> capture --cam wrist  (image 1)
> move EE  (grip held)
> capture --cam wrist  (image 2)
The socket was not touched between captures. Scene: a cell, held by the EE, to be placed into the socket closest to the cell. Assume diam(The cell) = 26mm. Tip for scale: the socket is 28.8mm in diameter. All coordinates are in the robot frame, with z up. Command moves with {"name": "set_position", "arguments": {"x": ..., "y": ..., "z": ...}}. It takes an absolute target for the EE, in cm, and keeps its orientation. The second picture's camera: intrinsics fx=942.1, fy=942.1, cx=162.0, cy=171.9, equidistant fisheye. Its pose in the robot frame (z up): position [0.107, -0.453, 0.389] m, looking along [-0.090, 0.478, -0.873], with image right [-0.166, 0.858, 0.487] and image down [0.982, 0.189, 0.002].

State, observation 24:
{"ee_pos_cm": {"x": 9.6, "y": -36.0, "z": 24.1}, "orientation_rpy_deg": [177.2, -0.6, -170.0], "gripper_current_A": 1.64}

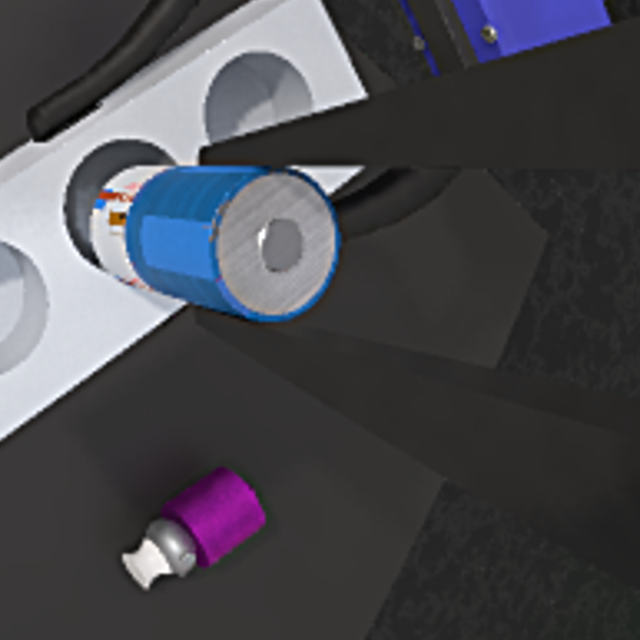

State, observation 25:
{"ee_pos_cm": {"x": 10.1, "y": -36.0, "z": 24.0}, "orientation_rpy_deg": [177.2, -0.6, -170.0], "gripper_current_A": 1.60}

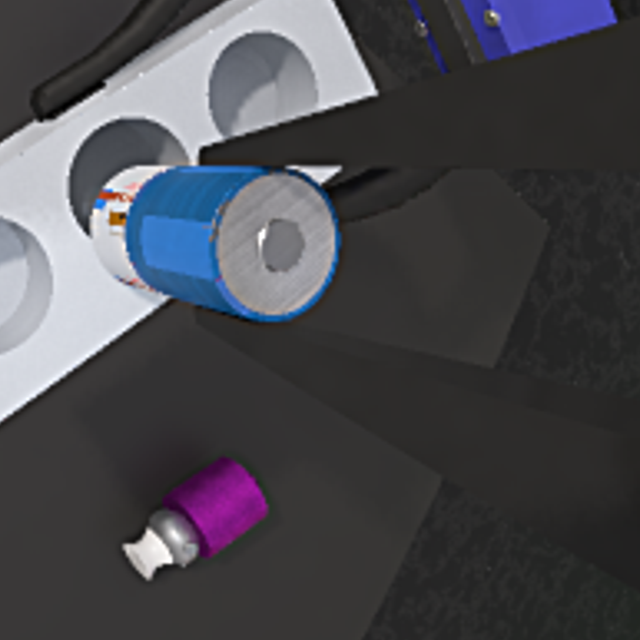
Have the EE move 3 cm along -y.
{"name": "set_position", "arguments": {"x": 10.1, "y": -39.0, "z": 24.0}}
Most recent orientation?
[177.2, -0.6, -170.0]
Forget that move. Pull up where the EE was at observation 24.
{"x": 9.6, "y": -36.0, "z": 24.1}
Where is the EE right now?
{"x": 10.1, "y": -36.0, "z": 24.0}
